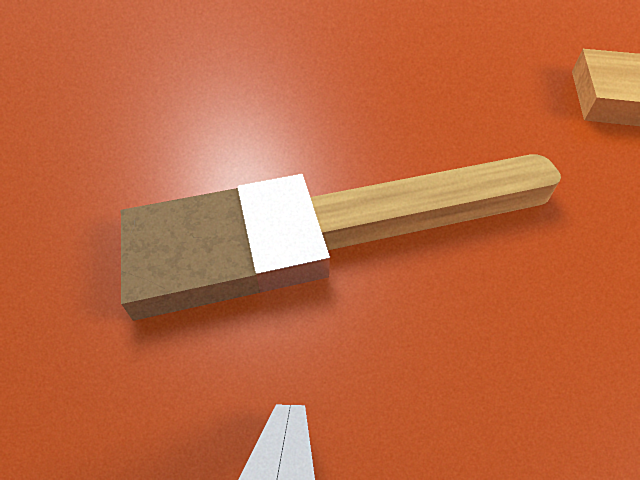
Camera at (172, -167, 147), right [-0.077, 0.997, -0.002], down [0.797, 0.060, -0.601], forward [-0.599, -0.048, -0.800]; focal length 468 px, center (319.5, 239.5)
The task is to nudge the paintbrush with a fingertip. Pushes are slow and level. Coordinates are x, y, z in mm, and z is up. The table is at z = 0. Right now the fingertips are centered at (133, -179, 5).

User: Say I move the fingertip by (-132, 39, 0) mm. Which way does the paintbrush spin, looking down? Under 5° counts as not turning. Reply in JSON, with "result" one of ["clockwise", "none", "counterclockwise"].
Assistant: {"result": "counterclockwise"}
